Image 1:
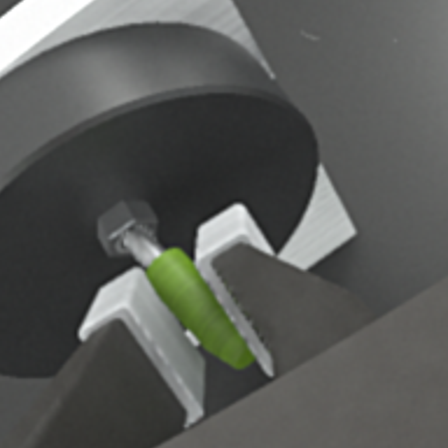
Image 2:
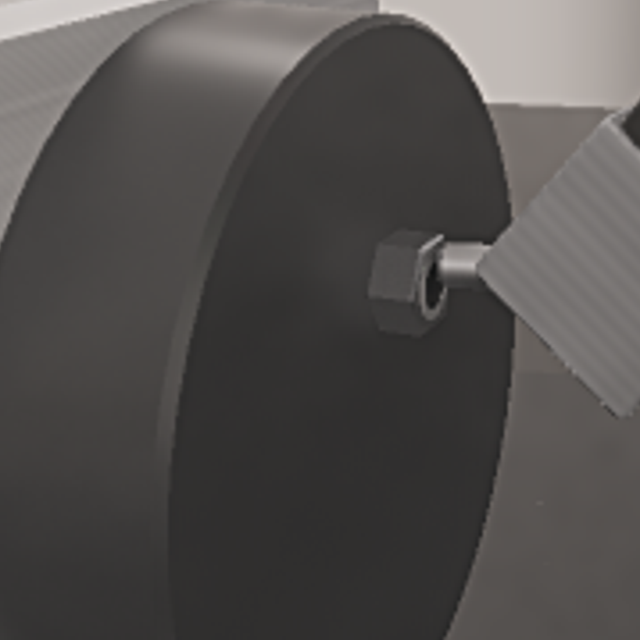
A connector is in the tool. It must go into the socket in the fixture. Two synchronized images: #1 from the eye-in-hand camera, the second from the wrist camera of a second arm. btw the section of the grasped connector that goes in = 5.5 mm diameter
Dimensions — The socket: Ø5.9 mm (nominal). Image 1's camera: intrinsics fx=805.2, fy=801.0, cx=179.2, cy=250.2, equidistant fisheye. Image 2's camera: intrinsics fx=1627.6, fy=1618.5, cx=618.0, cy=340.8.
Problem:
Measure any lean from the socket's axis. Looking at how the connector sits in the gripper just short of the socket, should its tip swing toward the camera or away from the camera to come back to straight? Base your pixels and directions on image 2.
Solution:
Its tip should swing 10° away from the camera.
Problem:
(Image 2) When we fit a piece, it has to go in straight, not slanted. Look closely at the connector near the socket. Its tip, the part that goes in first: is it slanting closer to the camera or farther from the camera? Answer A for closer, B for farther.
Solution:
A
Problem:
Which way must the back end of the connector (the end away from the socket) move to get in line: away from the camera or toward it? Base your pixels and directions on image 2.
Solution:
Toward it
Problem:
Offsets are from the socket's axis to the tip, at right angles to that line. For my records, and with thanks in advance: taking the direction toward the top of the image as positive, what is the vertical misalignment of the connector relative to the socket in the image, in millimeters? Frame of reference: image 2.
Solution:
+3 mm
